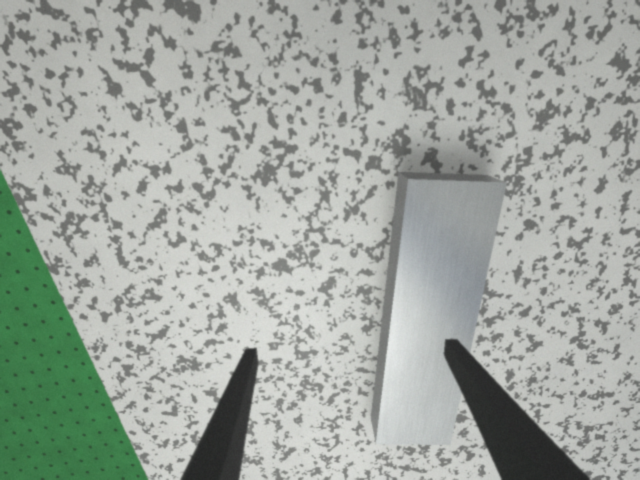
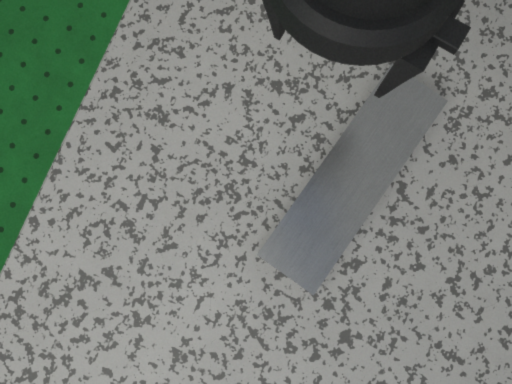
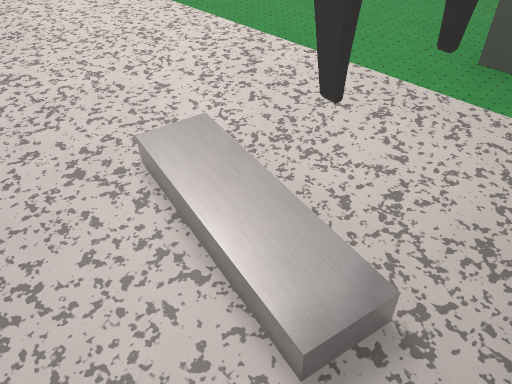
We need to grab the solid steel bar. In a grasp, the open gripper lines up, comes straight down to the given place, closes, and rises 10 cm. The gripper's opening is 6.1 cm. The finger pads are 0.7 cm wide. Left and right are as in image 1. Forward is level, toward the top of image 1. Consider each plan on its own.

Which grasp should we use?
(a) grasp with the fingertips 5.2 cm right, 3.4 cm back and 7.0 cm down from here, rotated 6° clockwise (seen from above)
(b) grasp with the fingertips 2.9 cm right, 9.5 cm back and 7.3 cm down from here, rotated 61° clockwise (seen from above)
(a)

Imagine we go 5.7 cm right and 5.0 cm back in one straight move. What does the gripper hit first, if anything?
Nothing
